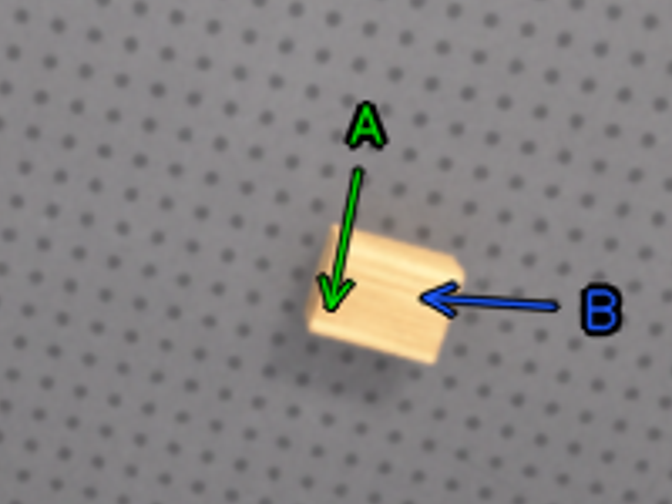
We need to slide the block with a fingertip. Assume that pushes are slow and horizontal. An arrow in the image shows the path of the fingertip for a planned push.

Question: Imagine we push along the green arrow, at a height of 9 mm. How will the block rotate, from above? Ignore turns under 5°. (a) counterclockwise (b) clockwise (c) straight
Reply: a

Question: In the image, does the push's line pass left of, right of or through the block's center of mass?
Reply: Left of it

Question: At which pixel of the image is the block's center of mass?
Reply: (382, 293)

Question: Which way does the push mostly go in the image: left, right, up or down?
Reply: down
